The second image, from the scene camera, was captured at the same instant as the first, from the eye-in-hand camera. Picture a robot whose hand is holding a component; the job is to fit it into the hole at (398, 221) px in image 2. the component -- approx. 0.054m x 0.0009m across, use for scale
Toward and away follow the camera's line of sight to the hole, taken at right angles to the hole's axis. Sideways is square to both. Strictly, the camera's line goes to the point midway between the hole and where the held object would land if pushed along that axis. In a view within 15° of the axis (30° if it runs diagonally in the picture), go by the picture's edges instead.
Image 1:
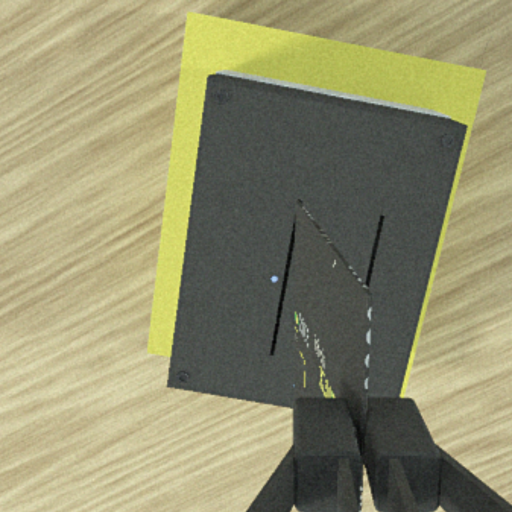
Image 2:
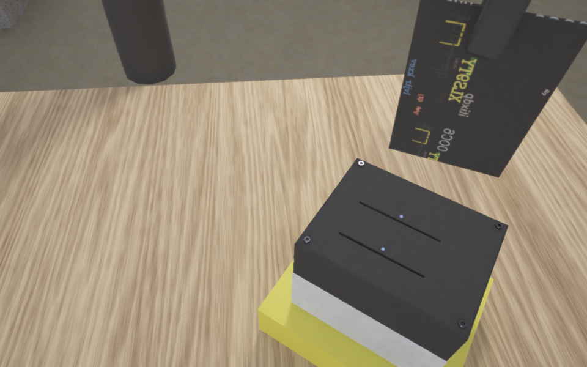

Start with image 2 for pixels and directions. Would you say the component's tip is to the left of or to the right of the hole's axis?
Right
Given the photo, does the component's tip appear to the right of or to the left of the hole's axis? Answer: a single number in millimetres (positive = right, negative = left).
9.5
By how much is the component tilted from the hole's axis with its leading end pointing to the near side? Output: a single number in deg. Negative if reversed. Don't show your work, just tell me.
-8.3
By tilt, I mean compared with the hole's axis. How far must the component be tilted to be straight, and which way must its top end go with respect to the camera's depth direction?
8.3 degrees, top end away from the camera
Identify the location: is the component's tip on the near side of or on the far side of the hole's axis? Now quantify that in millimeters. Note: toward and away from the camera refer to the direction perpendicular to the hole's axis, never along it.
2.8 mm to the near side
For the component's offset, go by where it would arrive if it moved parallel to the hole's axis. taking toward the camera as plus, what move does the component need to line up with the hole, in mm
-2.8 mm
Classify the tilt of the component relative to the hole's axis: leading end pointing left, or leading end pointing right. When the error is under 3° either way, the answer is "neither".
neither
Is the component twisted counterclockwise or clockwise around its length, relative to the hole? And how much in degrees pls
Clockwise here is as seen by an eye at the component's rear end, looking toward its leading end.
10.2° counterclockwise
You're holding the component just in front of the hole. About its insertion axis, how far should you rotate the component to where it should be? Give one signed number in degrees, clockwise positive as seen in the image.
+10.2°
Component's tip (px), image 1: x=296, y=301
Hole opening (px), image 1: x=285, y=280
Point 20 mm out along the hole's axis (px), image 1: x=284, y=295
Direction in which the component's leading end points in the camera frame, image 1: [-0.13, -0.43, 0.89]
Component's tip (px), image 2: x=442, y=162
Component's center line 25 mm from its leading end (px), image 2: x=455, y=129
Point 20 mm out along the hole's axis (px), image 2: x=406, y=201
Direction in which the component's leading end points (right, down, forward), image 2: [0.06, 0.54, 0.84]
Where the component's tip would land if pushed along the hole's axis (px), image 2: x=412, y=230
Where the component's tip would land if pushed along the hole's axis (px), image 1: x=296, y=253
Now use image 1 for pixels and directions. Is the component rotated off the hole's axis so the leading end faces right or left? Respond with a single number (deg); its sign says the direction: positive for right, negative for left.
-8.1
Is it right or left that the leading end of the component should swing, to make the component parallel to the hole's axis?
Right
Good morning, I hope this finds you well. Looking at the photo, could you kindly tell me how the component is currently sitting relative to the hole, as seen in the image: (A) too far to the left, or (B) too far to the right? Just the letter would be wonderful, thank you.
B
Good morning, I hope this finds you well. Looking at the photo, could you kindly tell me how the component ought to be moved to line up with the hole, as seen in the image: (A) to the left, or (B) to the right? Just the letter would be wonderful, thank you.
A
